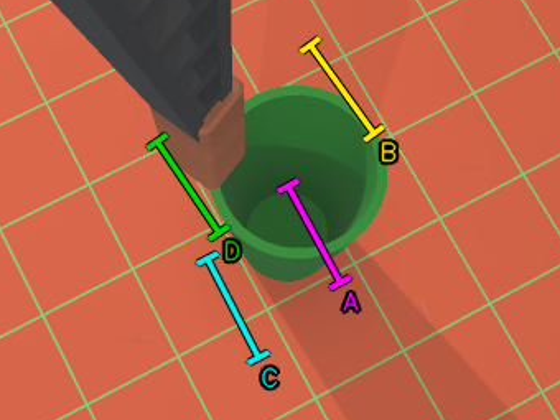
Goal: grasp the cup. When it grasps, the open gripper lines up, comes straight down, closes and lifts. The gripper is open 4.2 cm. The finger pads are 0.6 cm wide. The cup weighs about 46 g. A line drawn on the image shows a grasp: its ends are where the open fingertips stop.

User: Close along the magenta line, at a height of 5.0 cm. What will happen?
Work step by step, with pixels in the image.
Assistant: Open fingertips: (288, 186) and (340, 282)
Way in: clear.
The fingers overlap it by 3.9 cm from their tips.
Width at the pads: 0.4 cm
Once gripped, the pads press on it head-on.
Weight: about 46 g
Center of mass: (291, 207), 2.7 cm horizontally from the middle of where it's gripped
The pads can hold that.
Answer: It's held firmly, and lifts cleanly.
